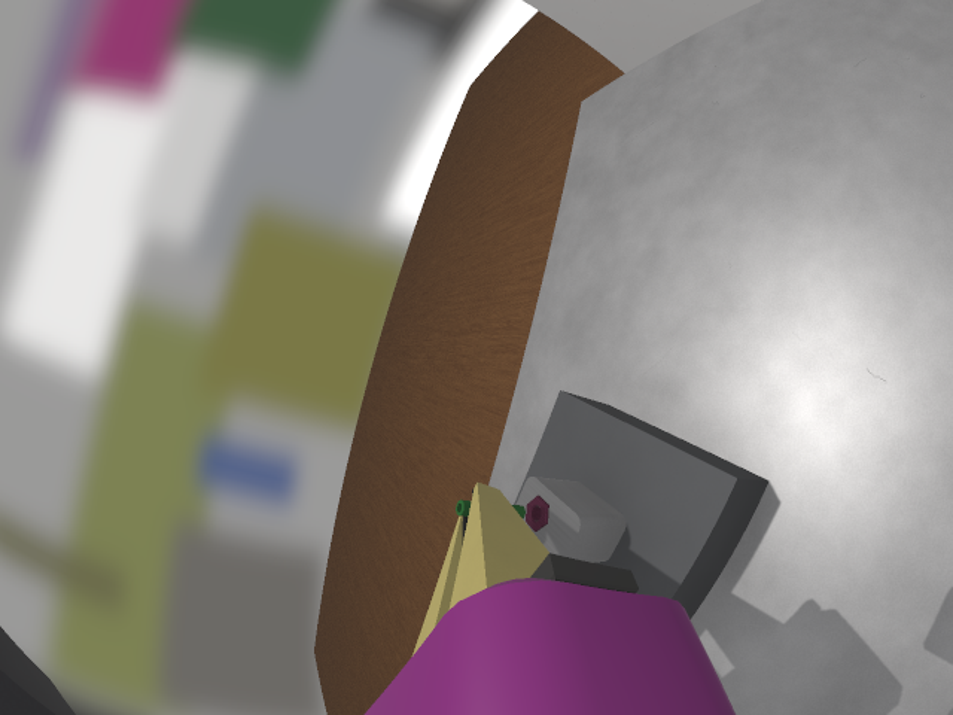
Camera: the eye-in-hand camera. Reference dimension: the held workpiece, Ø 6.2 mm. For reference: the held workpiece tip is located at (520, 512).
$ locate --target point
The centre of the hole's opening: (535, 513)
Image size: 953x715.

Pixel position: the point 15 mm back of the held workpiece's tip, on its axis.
(489, 510)
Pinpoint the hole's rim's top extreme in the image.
(535, 505)
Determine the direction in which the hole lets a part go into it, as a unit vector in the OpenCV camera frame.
[0.86, 0.27, 0.44]
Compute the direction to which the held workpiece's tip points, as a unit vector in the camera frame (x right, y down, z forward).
[0.86, 0.27, 0.44]
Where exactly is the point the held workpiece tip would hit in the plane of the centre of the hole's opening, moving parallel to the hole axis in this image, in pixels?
(535, 513)
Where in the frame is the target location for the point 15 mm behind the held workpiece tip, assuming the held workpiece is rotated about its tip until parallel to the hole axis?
(489, 510)
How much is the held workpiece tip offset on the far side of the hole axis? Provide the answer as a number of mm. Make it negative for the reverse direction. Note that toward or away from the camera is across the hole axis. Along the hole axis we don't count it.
0.0
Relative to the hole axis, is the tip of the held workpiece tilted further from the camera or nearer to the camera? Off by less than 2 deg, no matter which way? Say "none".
none
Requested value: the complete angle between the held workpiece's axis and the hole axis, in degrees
0
